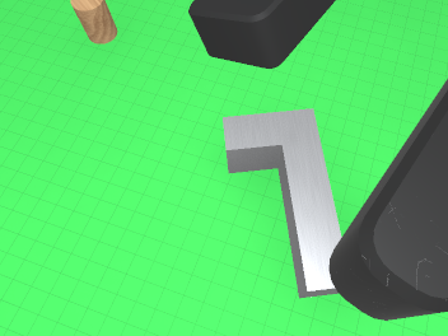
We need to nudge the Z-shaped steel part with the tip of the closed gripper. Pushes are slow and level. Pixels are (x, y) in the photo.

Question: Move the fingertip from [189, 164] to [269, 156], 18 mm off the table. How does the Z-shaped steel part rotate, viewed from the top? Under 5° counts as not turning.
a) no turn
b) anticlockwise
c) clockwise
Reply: c
